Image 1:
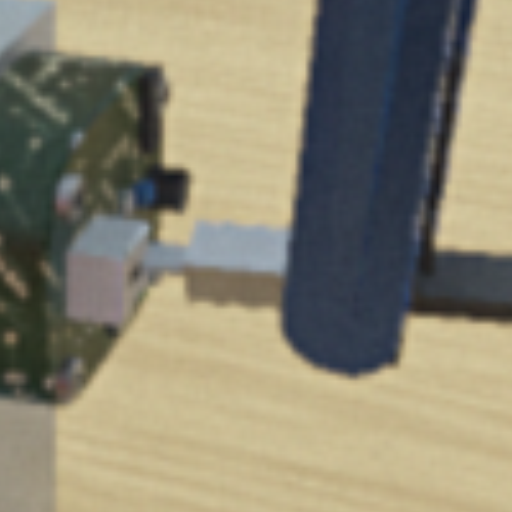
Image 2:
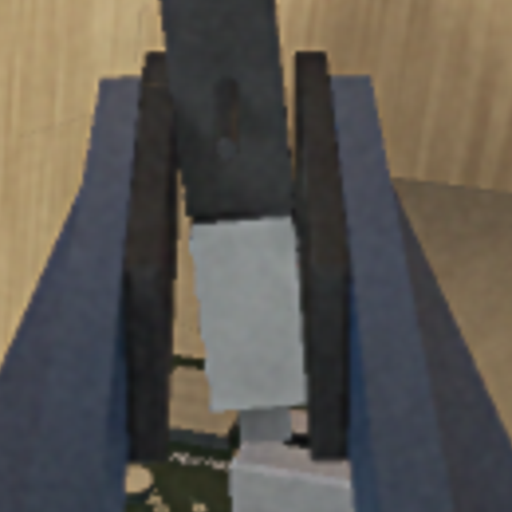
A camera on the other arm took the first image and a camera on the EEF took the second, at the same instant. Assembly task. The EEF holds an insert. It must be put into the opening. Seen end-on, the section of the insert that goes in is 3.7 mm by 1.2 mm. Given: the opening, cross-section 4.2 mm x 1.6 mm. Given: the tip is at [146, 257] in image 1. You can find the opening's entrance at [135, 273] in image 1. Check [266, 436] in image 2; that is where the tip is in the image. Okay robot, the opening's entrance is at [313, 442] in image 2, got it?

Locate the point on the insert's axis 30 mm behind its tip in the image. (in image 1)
[421, 281]
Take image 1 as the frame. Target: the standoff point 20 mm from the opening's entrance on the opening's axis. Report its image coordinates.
[317, 298]
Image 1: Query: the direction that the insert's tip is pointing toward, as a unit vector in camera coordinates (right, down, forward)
[-0.96, -0.08, 0.26]
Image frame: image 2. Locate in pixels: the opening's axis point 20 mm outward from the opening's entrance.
[303, 210]
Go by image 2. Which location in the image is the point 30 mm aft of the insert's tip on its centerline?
[227, 83]
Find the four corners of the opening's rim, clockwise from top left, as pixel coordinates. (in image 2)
[289, 431], [343, 440], [337, 453], [282, 444]
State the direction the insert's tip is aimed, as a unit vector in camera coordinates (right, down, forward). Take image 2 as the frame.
[0.09, 0.86, 0.51]
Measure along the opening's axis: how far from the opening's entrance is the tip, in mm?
0 mm
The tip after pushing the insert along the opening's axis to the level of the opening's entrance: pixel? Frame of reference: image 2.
[266, 439]
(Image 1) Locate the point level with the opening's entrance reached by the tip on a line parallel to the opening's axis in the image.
[144, 257]
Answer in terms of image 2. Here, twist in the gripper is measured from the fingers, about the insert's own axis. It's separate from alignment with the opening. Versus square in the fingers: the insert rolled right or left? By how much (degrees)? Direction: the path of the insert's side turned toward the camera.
Hard to tell from this view: somewhere between 17 degrees left and 13 degrees right. A closer look or another angle would help.
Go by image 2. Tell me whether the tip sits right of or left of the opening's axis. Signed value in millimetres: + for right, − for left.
-3
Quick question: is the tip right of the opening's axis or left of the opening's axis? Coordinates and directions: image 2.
left
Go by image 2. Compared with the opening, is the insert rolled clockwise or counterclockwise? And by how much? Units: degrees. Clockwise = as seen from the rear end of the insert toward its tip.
Can't tell exactly from this view: somewhere between 14 degrees counterclockwise and 43 degrees counterclockwise. I'd look again from closer, or from another side.
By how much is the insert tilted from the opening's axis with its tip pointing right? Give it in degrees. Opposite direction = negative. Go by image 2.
2
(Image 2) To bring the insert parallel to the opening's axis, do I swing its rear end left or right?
right
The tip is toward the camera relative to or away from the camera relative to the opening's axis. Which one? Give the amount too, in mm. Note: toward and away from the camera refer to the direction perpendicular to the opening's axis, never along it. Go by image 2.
away, 1 mm
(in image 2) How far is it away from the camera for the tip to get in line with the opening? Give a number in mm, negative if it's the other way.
-1
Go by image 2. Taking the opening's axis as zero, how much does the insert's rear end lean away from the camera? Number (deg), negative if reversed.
-1
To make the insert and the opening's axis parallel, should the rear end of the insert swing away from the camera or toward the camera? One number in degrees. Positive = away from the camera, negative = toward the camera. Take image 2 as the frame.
1
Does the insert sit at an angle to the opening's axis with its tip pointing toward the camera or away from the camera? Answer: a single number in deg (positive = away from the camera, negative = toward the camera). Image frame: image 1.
-1
